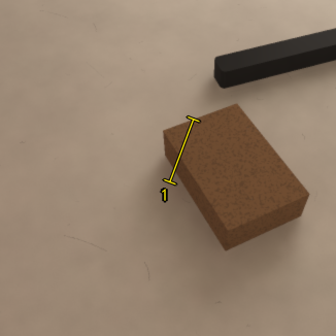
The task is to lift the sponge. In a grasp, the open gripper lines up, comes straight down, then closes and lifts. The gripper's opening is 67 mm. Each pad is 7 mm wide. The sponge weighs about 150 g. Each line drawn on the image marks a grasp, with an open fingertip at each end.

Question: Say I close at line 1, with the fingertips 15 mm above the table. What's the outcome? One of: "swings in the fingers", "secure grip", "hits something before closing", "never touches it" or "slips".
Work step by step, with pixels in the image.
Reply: Open fingertips: (169, 181) and (193, 119)
Way in: clear.
The fingers overlap it by 13 mm from their tips.
They meet a corner or a slope.
That's too steep for friction to hold.
Answer: slips
